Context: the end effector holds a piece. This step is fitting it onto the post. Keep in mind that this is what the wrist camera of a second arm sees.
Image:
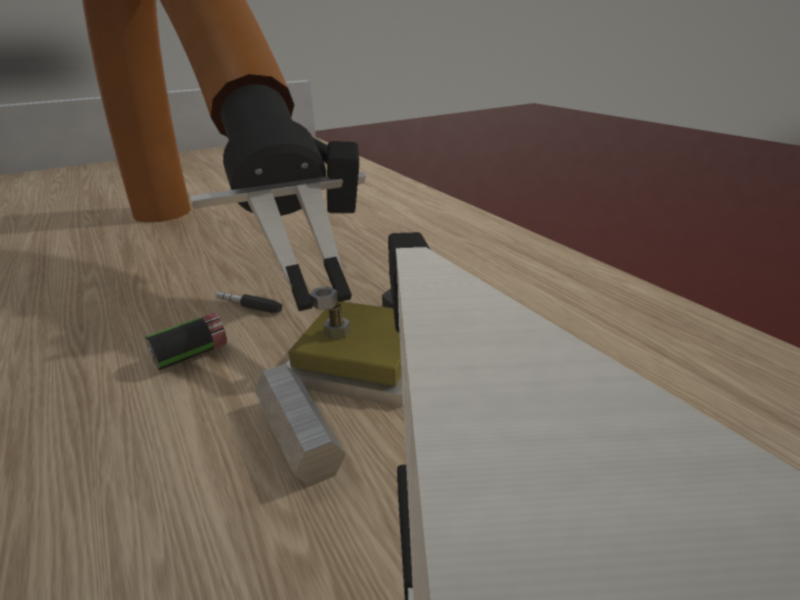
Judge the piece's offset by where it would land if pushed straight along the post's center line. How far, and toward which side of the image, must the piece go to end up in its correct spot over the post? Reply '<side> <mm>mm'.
right 6.6mm
